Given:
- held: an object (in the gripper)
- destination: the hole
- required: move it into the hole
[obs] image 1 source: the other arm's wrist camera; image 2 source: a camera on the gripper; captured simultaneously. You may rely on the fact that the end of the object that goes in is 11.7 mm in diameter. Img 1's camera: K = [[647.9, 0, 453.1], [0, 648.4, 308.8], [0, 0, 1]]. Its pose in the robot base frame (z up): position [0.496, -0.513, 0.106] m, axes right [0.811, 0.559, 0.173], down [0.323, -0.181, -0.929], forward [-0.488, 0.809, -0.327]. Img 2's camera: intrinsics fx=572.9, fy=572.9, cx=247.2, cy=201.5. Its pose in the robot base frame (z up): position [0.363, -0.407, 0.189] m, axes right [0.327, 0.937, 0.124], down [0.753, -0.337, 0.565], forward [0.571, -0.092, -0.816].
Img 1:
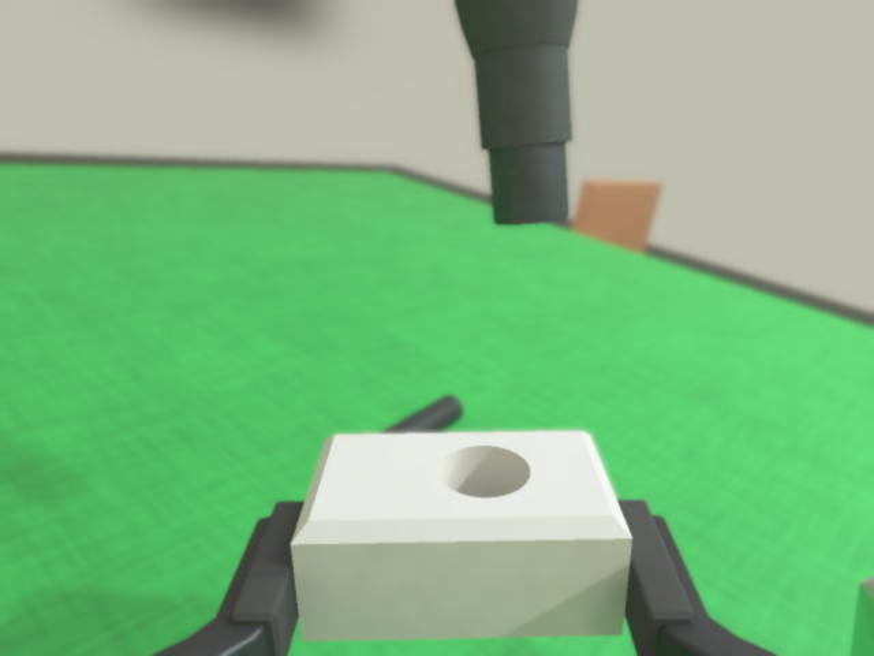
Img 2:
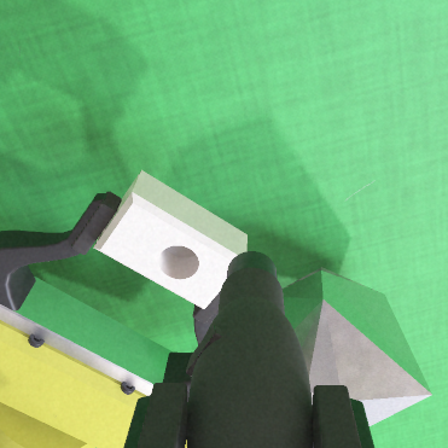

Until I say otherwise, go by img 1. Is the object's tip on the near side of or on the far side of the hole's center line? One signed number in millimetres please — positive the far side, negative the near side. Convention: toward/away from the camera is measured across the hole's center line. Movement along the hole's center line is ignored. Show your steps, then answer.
Img 1: tip at (531, 221), hole at (484, 469)
Img 2: tip at (251, 272), hole at (178, 262)
Let g be the gap along the axis, d the offset away from img 1's camera, and s the offset to the right in img 1
s ≈ 5.8 mm
In img 1 it looks 37.1 mm out along the axis: 0.84 g + 0.55 d - 0.02 s = 37.1
In img 2 it looks -1.4 mm out along the axis: 0.58 g - 0.73 d + 0.37 s = -1.4
Solving: g = 27.1 mm, d = 26.4 mm
Final answer: +26.4
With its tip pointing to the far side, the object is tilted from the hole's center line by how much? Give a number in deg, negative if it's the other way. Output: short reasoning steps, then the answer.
If it were straight, the object would be seen about 78° from end-on
It's seen about 85° from end-on
Its rear end leans 85 - 78 = 7° to the far side, so its tip points to the near side
Final answer: -7
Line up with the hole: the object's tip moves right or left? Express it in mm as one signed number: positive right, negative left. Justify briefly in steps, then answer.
Tip at (531, 221), hole at (484, 469)
Gap along the axis ≈ 27.1 mm
Pushed straight in, it lands at (526, 381)
Its miss has a component of 39.6 px right
Scale that way ≈ 6.77 px/mm
Offset = 39.6 / 6.77 = 5.8 mm
Final answer: -5.8
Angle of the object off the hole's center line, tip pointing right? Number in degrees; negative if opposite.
+5
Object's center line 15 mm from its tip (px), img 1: (524, 119)
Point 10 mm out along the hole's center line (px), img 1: (484, 400)
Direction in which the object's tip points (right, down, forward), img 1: [0.09, 0.97, 0.20]
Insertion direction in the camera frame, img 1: [0.01, 0.94, 0.33]
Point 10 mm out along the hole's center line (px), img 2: (174, 283)
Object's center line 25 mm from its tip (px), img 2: (251, 330)
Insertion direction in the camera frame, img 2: [0.03, -0.48, 0.88]
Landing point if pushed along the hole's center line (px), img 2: (253, 215)
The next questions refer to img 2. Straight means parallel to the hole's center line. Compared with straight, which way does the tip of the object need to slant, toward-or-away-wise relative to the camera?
Toward the camera
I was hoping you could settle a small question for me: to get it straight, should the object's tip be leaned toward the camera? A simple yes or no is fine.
Yes
